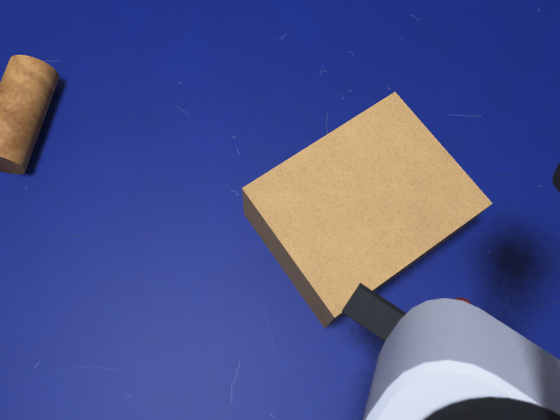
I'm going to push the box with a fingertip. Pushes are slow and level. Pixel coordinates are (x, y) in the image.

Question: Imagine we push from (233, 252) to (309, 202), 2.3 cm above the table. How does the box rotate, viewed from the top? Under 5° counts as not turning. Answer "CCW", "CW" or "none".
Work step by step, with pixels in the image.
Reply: In the image, it goes mostly right.
The center of mass is at (360, 209).
The push's line passes above the center of mass.
Pushing right, above the center of mass, turns it clockwise.
Answer: CW
